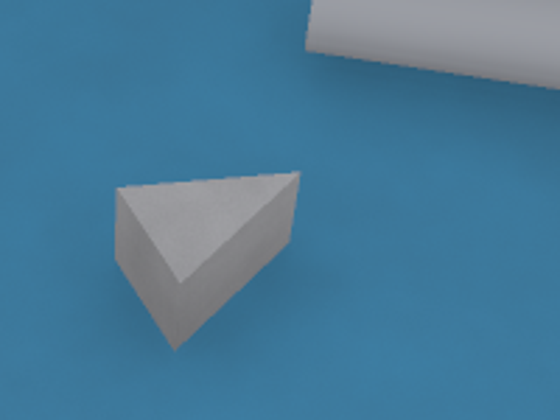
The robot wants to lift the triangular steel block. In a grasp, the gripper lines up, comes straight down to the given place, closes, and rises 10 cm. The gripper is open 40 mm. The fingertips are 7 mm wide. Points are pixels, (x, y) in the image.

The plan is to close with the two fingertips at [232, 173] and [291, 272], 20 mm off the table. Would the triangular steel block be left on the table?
No.
